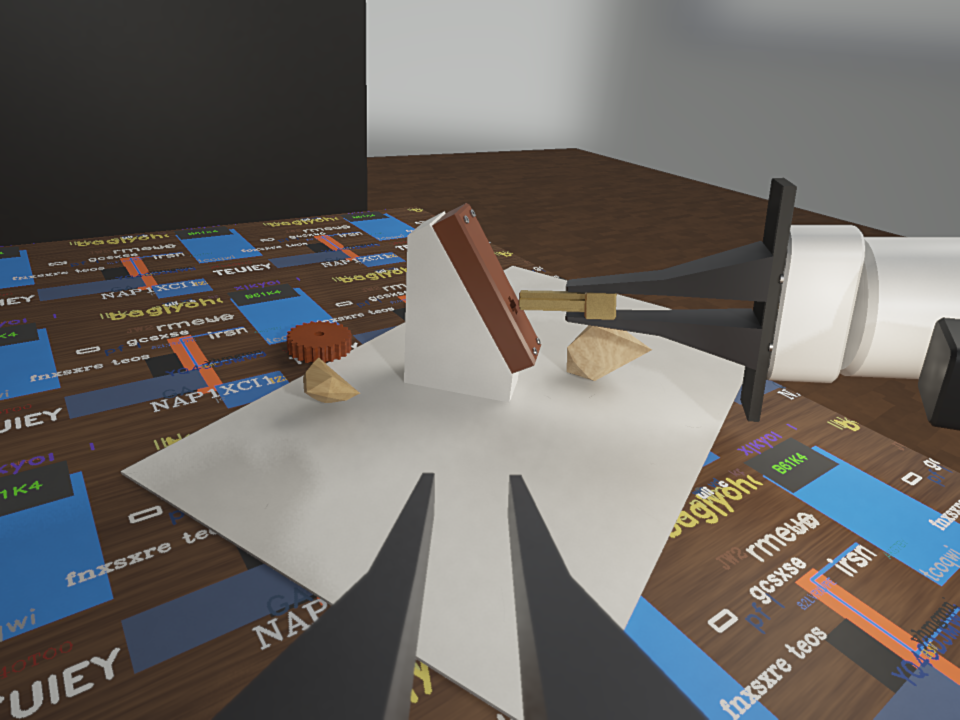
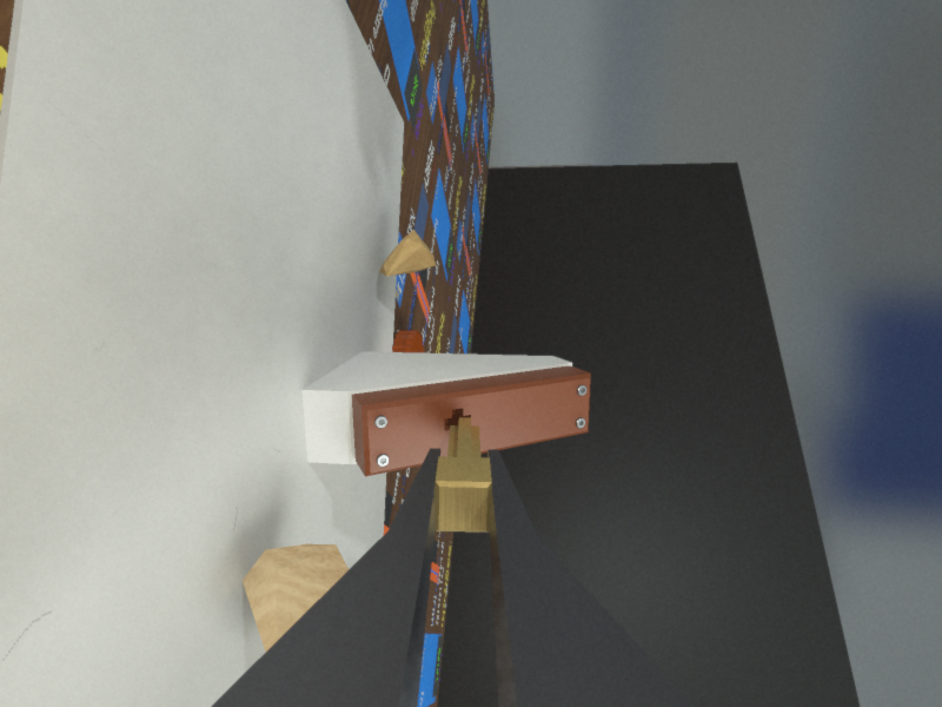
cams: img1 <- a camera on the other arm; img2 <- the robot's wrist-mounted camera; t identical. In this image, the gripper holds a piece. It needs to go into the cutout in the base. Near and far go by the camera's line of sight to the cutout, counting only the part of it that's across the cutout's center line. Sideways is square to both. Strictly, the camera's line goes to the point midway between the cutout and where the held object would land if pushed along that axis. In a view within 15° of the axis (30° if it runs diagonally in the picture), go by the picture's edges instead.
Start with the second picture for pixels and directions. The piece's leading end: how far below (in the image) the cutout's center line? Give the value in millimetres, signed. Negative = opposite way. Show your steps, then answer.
Leading end at (464, 430), cutout at (457, 422)
Gap along the axis ≈ 4.0 mm
Pushed straight in, it lands at (459, 426)
Its miss has a component of 2.2 px toward the bottom of the picture
Scale that way ≈ 2.97 px/mm
Offset = 2.2 / 2.97 = 0.7 mm
Final answer: 0.7
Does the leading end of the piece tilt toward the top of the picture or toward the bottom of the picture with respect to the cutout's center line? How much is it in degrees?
18° up
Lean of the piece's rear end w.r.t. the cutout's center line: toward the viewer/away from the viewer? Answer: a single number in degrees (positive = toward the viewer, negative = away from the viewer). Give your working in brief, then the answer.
Leading end at (464, 430)
30 mm back along its center line: (463, 471)
If it were straight, that would be at (509, 465)
The difference has a component of 26.2 px toward the viewer
At about 2.92 px/mm, that's 26.2 / 2.92 = 9.0 mm
Its rear end leans asin(9.0 / 30) = 17° that way, so its leading end points away from the viewer
Final answer: 17
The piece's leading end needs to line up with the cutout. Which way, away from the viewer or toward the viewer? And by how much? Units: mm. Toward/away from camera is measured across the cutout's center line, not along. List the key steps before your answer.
The second picture: leading end at (464, 430), cutout at (457, 422)
The first picture: leading end at (519, 300), cutout at (513, 305)
Let g be the gap along the axis, d the offset away from the second picture's camera, and s the offset downward in the second picture
s ≈ 0.7 mm
In the second picture it looks 3.4 mm out along the axis: 0.51 g + 0.86 d = 3.4
In the first picture it looks 4.2 mm out along the axis: 0.95 g + 0.14 d + 0.28 s = 4.2
Solving: g = 4.0 mm, d = 1.6 mm
Final answer: 1.6 mm toward
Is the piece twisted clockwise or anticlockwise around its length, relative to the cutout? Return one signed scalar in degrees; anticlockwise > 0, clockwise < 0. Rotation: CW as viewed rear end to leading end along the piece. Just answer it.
-2
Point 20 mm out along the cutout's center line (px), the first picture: (547, 290)
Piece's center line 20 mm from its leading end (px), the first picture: (557, 301)
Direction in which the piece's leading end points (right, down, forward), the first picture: [-0.98, -0.04, 0.21]
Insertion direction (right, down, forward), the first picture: [-0.86, 0.33, 0.39]
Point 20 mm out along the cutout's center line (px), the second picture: (484, 443)
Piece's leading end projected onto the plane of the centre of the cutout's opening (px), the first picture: (512, 302)
